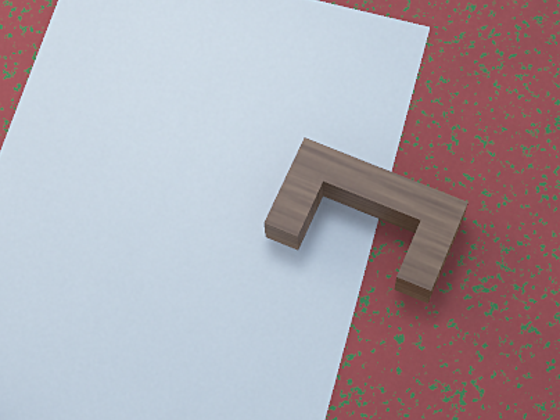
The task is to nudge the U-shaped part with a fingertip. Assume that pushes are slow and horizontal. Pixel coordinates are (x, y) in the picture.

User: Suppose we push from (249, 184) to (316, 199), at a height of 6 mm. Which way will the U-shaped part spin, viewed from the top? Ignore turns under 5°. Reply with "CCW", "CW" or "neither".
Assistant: neither
